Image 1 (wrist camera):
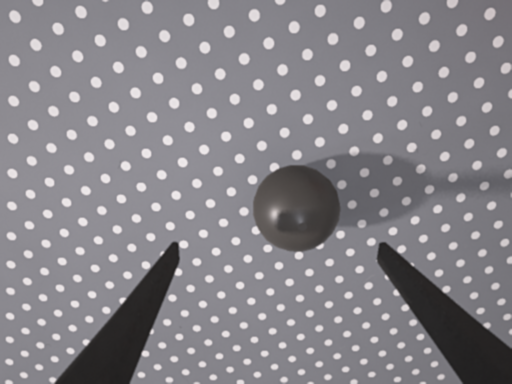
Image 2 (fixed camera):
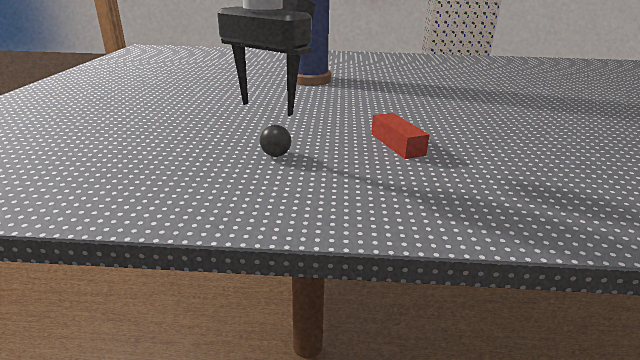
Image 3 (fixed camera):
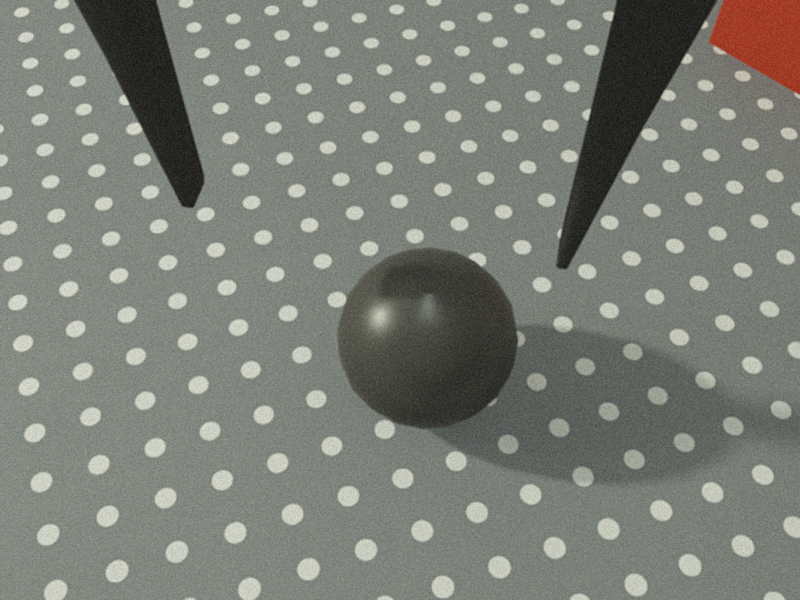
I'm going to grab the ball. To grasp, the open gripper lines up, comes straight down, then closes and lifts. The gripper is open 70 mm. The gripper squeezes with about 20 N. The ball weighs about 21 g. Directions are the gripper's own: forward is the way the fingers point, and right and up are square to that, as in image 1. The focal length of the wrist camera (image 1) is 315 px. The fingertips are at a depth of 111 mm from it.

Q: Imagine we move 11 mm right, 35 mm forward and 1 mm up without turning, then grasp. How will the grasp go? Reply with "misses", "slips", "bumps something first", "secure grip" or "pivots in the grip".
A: secure grip

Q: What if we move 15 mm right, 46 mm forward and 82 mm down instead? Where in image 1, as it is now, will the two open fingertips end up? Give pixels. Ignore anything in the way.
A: (232, 338) and (354, 337)

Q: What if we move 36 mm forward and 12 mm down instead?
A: (197, 234) and (345, 235)

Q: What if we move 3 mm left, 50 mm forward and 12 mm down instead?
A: (196, 222) and (331, 223)

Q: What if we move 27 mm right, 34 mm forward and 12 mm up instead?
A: (256, 188) and (413, 189)

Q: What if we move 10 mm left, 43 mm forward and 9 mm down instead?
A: (179, 223) and (322, 223)

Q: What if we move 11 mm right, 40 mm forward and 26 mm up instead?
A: (218, 154) and (375, 155)

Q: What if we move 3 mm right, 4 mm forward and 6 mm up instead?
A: (189, 230) and (385, 230)

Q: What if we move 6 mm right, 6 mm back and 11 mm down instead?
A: (193, 289) and (395, 289)
